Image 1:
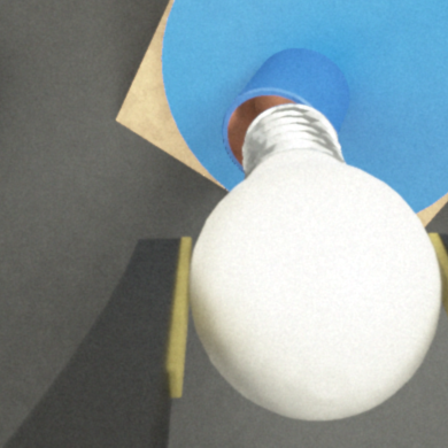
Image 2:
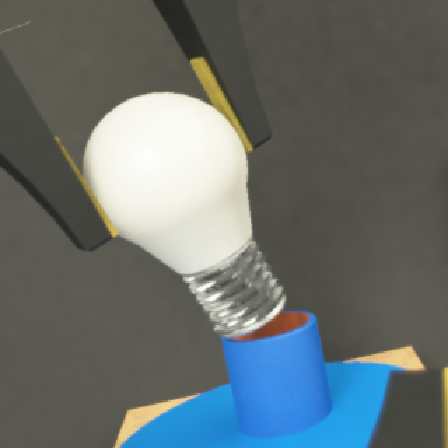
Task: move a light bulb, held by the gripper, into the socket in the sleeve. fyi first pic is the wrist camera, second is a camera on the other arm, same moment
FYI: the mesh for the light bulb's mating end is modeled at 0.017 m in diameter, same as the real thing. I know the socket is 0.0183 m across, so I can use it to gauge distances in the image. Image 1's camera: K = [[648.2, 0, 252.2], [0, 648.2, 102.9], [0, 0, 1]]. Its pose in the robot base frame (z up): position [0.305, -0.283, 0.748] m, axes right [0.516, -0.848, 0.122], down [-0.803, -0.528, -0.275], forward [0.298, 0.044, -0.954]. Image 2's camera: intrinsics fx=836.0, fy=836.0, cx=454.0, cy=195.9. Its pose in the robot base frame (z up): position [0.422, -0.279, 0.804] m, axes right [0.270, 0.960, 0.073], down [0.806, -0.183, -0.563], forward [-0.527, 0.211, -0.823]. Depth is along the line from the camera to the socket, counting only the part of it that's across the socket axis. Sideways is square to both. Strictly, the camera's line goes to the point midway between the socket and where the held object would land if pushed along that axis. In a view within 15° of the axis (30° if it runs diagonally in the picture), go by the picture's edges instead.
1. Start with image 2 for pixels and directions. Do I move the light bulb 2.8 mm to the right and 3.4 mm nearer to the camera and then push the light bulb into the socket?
No. That move goes the wrong way. Swing the light bulb's rear end 17° to the right and 8° further from the camera, pivoting on its leading end. Shift the light bulb 2.8 mm to the right and 3.4 mm further from the camera. Then slide it straight in.

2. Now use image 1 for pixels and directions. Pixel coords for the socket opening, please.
[273, 140]

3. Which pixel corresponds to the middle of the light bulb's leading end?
[289, 143]

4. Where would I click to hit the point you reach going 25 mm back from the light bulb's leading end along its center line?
[303, 229]

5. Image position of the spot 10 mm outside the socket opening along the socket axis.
[258, 167]

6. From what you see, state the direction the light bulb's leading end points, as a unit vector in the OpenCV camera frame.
[-0.03, -0.43, 0.90]

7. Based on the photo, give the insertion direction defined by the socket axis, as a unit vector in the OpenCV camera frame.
[0.30, -0.41, 0.86]

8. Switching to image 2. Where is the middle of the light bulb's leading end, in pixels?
[253, 315]

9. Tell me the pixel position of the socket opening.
[268, 325]

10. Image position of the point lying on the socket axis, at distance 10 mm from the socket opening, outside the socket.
[260, 282]

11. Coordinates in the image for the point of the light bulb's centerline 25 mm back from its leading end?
[195, 218]

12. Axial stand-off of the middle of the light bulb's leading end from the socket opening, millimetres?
3.8 mm

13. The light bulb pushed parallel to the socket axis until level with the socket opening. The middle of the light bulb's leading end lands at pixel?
[256, 332]

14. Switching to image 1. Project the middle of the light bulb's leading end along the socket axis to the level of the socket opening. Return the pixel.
[295, 134]

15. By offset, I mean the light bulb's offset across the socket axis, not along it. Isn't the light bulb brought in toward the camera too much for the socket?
Yes

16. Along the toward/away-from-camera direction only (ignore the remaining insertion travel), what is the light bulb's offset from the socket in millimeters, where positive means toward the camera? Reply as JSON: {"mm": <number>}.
{"mm": 3.4}
